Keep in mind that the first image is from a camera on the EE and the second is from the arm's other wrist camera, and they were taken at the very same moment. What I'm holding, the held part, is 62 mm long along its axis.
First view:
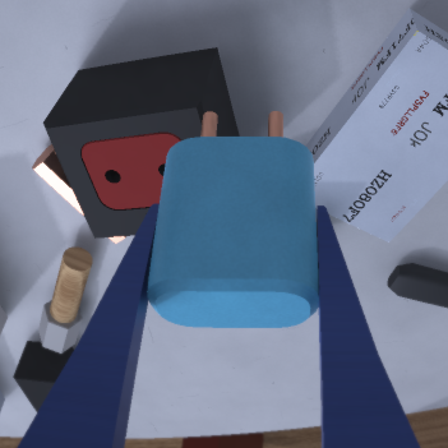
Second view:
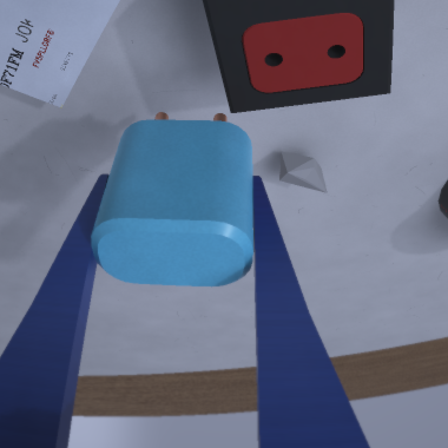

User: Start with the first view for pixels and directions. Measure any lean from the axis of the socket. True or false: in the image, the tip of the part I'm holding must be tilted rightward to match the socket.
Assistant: True
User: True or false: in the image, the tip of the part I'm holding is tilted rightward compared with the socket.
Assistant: False
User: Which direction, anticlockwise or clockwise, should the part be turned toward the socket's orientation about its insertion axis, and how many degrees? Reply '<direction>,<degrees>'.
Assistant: anticlockwise,10
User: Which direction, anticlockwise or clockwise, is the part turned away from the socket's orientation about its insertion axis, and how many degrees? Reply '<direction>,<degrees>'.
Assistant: clockwise,10
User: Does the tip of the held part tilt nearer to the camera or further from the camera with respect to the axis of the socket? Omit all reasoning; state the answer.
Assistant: nearer
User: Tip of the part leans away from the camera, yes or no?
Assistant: No
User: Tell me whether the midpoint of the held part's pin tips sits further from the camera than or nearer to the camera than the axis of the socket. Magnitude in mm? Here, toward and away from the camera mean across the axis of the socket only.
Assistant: nearer, 34.3 mm
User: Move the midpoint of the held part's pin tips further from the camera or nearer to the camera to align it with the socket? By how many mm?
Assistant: further, 34.3 mm
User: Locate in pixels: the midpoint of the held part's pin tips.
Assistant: (243, 115)
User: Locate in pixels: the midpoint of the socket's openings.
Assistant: (139, 173)
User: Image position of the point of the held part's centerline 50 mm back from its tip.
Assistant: (234, 266)
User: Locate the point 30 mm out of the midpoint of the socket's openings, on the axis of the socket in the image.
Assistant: (116, 237)
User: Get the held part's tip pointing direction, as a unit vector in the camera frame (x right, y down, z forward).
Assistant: [-0.02, -0.73, 0.69]
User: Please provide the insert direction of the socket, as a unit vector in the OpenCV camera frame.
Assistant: [0.02, -0.54, 0.84]
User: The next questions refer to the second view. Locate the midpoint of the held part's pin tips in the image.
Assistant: (191, 117)
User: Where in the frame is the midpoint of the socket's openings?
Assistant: (305, 55)
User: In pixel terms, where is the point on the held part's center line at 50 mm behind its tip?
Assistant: (175, 226)
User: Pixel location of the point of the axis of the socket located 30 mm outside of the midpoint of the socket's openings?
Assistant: (317, 131)
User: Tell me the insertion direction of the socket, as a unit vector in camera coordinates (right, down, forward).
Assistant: [-0.02, -0.72, 0.69]
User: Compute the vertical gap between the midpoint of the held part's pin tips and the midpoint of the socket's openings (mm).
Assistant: 2.4 mm
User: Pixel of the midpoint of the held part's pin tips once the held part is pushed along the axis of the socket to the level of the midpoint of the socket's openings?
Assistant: (191, 111)
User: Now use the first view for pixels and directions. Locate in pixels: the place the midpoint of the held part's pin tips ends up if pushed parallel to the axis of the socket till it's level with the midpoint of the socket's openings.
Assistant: (244, 110)
